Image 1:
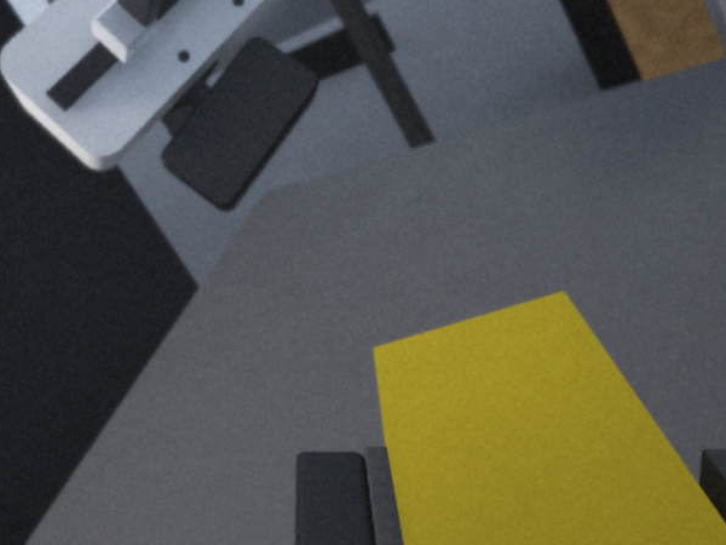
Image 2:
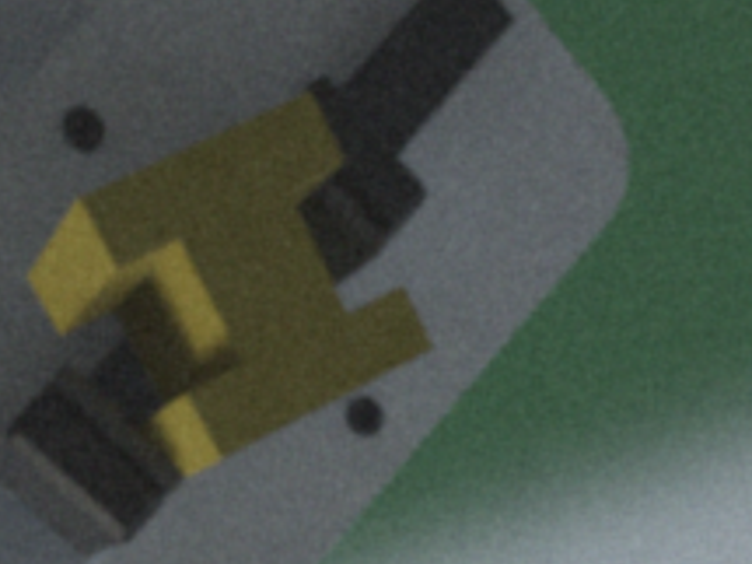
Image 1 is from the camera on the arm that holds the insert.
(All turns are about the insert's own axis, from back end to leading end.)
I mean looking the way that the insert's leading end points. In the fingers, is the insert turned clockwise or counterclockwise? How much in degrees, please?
20° counterclockwise
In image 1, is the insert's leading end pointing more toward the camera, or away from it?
Away
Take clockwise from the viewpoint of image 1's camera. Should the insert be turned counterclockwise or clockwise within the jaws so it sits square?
Clockwise
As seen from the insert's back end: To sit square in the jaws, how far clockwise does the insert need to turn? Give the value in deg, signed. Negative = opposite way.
20
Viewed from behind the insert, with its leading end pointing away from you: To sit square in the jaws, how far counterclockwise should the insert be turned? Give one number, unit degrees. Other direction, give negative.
-20
